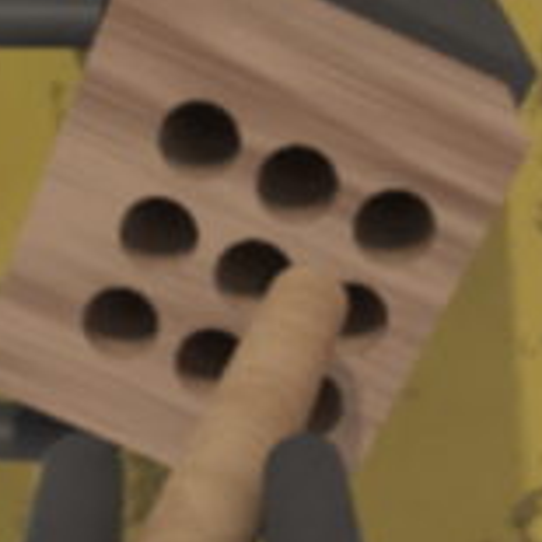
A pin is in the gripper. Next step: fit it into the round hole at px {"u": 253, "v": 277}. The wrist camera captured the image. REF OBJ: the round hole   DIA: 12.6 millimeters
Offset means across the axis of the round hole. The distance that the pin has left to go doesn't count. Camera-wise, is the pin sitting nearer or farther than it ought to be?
nearer
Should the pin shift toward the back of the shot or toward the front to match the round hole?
Toward the back
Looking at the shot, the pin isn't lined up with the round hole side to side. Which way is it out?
Right
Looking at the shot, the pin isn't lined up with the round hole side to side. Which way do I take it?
Left
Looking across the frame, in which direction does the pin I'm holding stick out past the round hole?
To the right.
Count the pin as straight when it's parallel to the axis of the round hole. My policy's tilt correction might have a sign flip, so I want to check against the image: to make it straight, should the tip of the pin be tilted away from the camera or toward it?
The tip should be tilted away from the camera.
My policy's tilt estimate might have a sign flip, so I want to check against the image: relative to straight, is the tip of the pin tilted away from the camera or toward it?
The tip is tilted toward the camera.
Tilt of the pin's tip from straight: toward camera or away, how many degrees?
Toward, 3°
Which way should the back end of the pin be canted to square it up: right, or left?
It should be canted right.
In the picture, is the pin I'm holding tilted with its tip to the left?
No
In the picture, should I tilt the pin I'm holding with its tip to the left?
Yes
